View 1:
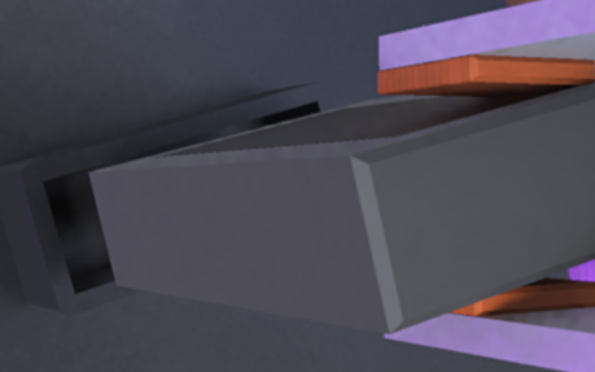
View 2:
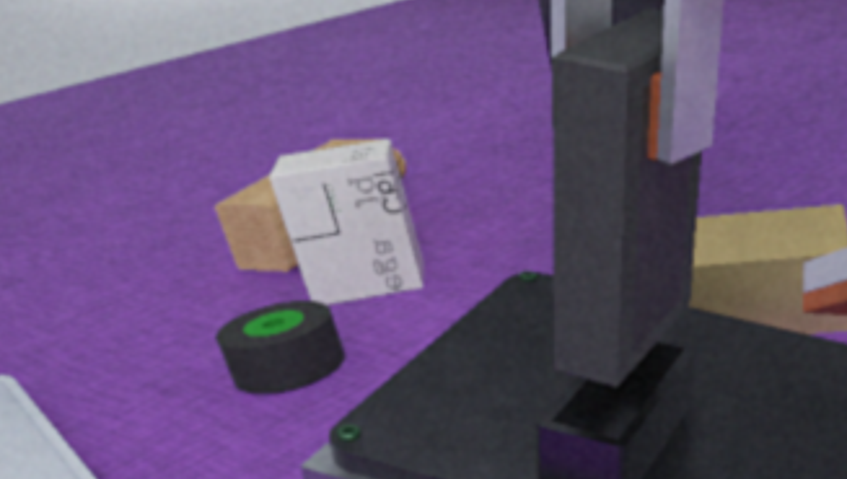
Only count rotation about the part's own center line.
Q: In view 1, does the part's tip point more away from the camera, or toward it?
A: away
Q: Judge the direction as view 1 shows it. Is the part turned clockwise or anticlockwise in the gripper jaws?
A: anticlockwise
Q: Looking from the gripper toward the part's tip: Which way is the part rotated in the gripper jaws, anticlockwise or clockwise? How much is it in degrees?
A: anticlockwise, 13.3°
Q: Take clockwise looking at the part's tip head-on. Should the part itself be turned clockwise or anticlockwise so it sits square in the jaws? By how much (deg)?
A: anticlockwise, 13.3°
